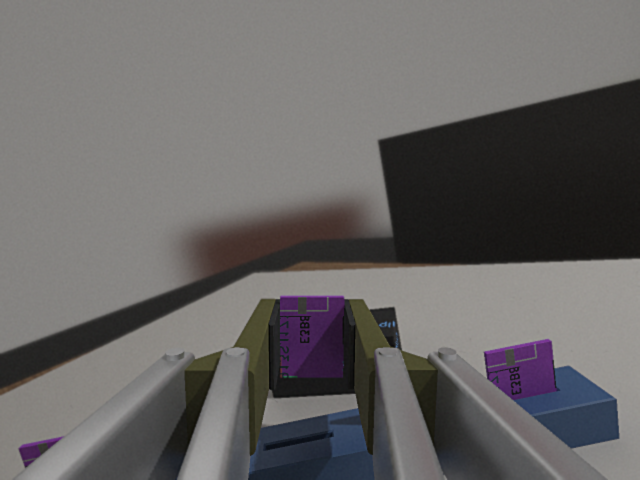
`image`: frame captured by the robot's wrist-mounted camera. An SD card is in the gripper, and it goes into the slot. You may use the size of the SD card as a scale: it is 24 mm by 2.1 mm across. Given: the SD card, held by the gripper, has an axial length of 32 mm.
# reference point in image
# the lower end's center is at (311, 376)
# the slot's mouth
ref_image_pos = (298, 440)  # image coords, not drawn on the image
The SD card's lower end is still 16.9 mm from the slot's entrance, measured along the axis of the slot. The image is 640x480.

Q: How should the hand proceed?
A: Tilt the SD card's top 11 degrees left, pivoting on its lower end. Move the SD card 10 mm left and 11 mm towards the camera. Then slide it straight in.
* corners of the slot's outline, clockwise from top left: (265, 444), (331, 430), (332, 436), (264, 449)
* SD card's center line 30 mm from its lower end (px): (312, 301)
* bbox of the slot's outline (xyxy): [264, 430, 332, 449]
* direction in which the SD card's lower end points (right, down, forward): [-0.01, 0.99, 0.15]
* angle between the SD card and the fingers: 90 degrees
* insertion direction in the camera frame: [0.19, 0.97, 0.17]
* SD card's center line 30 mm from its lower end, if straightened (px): (296, 303)
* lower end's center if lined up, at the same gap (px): (289, 398)
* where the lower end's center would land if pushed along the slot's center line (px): (320, 415)
